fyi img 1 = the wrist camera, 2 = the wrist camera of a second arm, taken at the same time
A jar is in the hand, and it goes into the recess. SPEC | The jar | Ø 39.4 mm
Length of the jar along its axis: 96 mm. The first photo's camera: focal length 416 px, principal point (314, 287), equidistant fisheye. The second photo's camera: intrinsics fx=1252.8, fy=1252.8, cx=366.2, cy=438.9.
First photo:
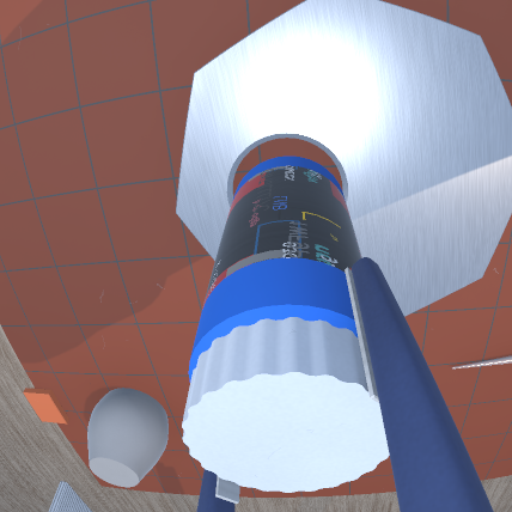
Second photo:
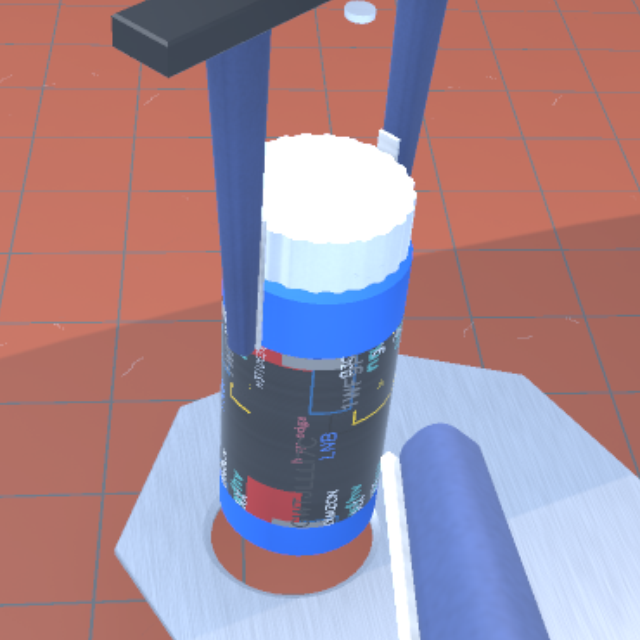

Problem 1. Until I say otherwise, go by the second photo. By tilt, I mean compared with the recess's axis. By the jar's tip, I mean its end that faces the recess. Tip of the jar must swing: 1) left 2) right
2
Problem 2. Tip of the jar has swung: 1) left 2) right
1
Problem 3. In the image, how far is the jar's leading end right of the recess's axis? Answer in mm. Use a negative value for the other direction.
1
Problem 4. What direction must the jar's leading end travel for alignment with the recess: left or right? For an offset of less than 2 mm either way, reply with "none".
none
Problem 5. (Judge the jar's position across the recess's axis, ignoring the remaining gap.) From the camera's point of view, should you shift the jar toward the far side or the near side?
The far side
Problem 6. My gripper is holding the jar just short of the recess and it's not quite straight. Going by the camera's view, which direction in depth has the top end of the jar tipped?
Toward the camera
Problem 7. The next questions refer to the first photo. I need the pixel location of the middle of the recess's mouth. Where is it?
(287, 192)
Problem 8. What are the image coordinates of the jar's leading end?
(289, 207)
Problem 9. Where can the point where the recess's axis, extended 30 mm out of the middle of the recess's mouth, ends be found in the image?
(282, 224)
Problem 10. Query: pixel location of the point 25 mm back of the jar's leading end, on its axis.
(288, 241)
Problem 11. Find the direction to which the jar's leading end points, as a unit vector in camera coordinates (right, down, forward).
[-0.05, -0.58, 0.81]
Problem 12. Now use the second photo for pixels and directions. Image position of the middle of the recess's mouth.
(292, 529)
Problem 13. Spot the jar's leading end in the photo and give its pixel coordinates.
(297, 499)
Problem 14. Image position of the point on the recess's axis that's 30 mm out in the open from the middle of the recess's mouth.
(293, 446)
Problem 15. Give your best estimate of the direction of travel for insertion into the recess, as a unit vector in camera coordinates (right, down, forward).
[-0.05, 0.72, 0.69]
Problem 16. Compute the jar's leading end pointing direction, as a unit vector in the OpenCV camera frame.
[-0.09, 0.69, 0.72]
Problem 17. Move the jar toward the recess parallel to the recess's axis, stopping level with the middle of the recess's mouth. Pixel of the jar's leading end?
(296, 532)
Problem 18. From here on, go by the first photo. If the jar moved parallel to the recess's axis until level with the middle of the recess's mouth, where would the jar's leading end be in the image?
(290, 195)
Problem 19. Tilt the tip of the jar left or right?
Right
